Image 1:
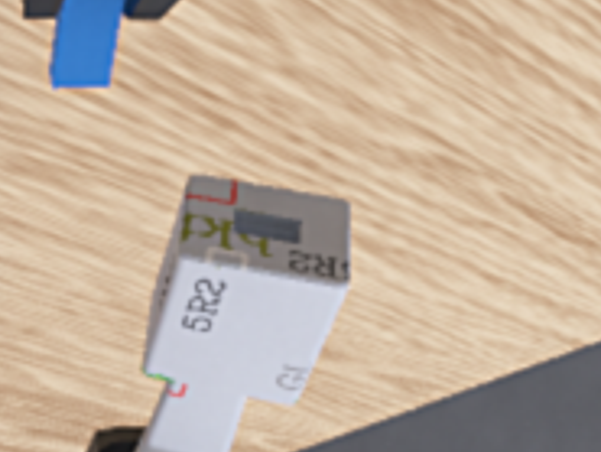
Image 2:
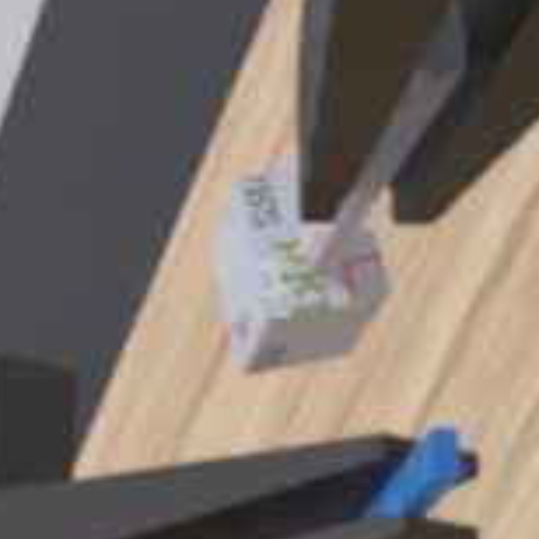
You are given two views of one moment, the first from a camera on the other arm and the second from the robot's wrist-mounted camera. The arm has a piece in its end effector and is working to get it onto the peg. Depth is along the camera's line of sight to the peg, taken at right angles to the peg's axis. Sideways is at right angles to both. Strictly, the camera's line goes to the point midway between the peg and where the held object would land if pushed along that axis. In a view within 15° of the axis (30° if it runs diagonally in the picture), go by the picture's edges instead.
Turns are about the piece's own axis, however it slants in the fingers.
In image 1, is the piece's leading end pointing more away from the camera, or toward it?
Toward

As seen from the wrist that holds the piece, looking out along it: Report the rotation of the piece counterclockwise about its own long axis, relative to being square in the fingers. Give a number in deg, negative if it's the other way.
14

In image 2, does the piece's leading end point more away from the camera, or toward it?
Away

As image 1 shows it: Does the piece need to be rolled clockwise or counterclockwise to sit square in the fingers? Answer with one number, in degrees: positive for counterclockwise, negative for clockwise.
14

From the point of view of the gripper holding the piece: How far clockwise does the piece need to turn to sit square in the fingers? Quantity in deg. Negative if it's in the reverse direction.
14
